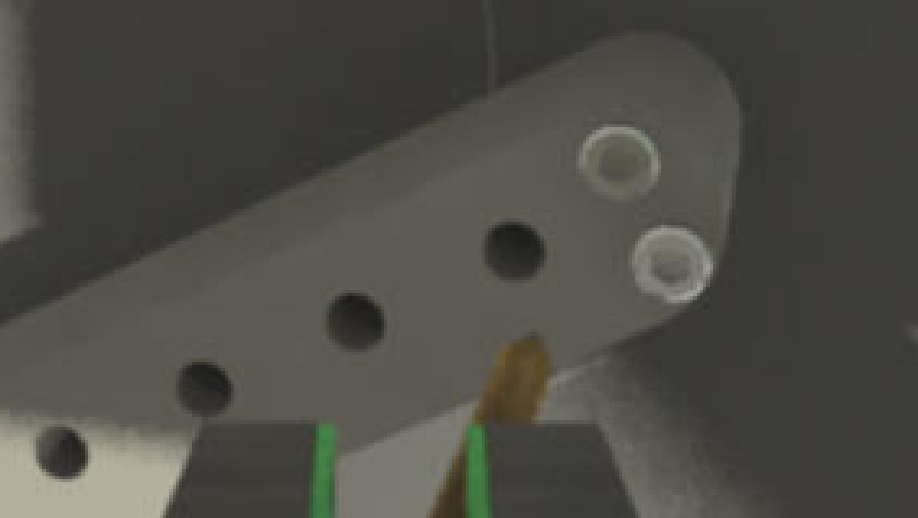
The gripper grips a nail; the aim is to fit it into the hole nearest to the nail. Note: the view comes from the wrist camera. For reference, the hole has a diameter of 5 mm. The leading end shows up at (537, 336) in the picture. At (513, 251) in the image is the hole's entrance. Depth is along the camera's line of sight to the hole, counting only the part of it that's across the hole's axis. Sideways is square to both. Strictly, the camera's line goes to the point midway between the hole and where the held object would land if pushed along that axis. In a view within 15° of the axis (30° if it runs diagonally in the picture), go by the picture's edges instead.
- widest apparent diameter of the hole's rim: 64 px
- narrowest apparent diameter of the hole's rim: 59 px
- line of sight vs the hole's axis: 21°
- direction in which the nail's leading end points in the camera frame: [0.22, -0.20, 0.95]
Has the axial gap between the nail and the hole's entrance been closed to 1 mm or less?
no
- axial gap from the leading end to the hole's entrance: 9 mm
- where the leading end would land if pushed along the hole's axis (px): (555, 291)
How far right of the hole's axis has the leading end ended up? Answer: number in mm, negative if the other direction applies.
4
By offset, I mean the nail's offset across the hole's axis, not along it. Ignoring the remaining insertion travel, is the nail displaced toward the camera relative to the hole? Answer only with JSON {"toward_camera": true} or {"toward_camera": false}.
{"toward_camera": false}
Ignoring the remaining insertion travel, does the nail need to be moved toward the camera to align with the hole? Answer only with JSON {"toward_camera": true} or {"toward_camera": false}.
{"toward_camera": true}
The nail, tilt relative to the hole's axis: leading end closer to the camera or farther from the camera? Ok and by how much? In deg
0°
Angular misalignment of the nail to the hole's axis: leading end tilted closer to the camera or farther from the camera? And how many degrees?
0°
